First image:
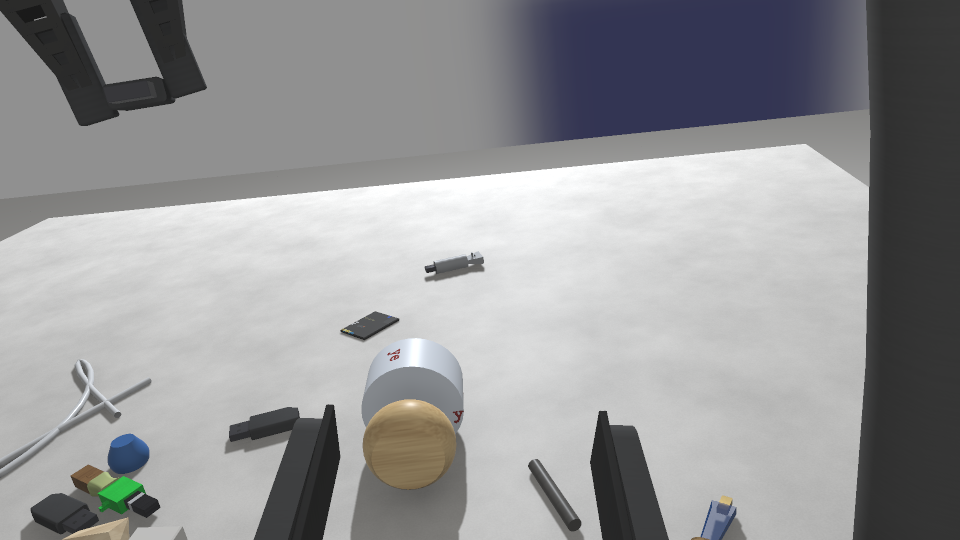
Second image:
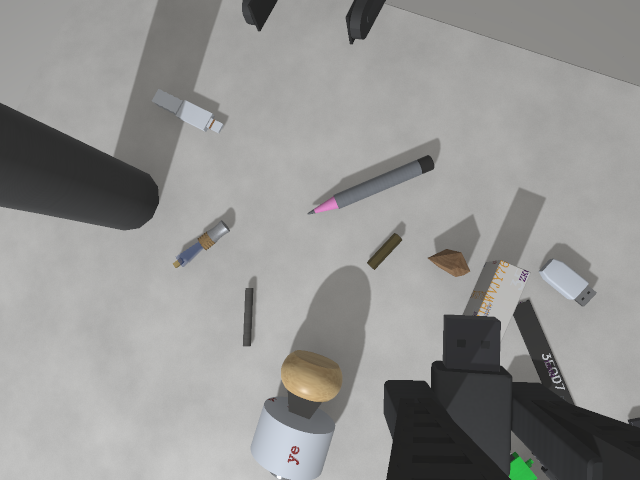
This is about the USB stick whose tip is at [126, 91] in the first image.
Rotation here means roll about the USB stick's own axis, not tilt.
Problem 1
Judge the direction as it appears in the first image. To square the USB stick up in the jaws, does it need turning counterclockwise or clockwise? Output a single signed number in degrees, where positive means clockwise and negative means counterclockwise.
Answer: -8
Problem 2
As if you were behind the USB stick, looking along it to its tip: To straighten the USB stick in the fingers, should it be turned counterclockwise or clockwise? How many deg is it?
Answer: Clockwise, 8 degrees
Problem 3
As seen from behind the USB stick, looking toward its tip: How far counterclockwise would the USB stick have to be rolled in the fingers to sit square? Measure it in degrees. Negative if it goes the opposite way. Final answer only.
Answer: -8
